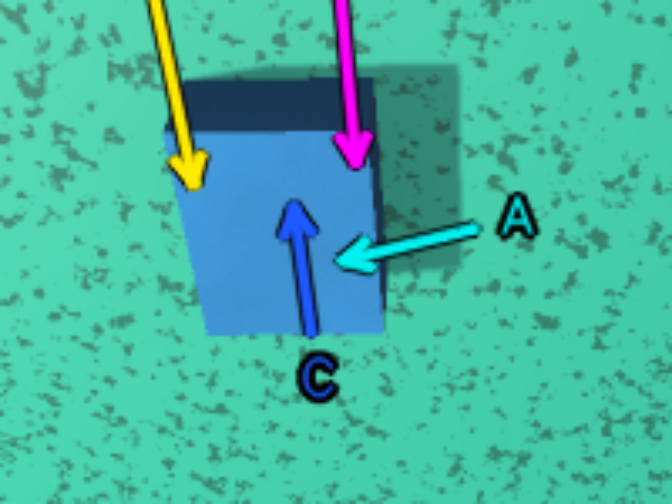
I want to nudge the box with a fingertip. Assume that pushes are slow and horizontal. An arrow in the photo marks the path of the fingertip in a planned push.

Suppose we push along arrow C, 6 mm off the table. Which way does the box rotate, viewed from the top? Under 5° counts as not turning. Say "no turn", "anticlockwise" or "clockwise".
no turn
